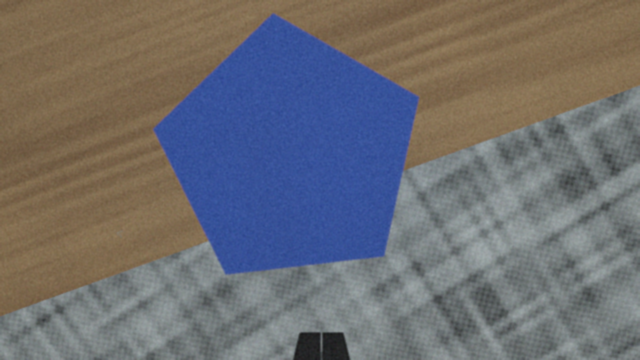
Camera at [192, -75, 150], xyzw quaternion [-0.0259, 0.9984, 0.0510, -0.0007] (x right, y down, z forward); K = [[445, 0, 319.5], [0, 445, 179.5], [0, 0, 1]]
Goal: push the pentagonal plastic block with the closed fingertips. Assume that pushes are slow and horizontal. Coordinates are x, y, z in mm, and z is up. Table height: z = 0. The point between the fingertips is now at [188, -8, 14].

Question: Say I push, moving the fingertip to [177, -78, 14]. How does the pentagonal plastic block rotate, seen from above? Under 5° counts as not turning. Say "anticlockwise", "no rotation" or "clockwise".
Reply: anticlockwise

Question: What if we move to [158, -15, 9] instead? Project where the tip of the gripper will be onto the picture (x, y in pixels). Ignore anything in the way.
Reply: [412, 322]

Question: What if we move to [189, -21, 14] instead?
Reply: [320, 308]

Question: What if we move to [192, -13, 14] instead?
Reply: [307, 330]

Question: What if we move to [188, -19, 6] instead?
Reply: [323, 303]

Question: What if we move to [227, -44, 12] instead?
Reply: [203, 229]
